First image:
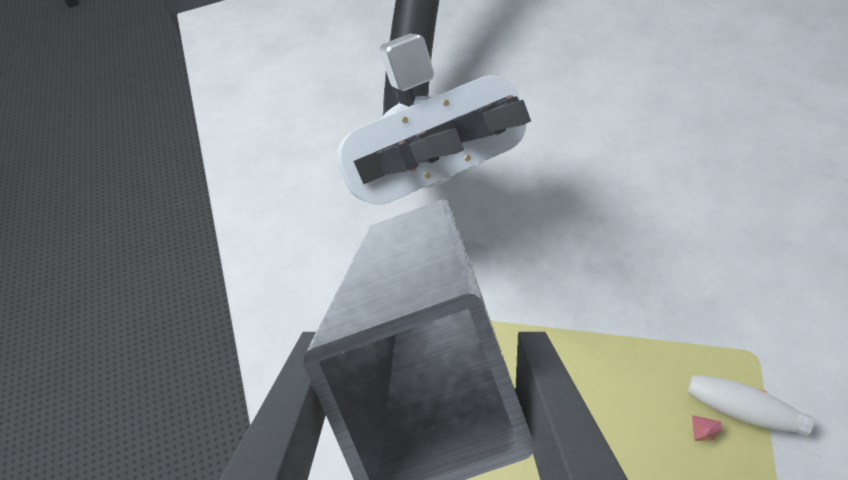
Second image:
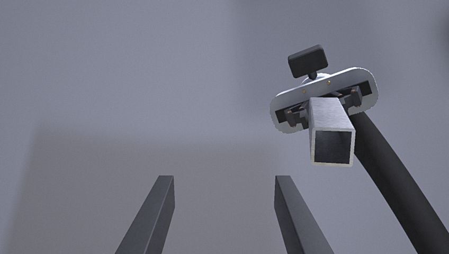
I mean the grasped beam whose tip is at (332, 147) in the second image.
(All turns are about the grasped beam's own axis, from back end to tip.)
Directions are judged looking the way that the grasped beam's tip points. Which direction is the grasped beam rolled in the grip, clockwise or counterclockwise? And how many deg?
20° counterclockwise
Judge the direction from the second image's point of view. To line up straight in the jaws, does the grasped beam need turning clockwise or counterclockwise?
Counterclockwise
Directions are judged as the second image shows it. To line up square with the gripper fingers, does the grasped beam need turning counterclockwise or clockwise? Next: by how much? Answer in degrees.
20° counterclockwise
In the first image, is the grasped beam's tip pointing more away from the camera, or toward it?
Away
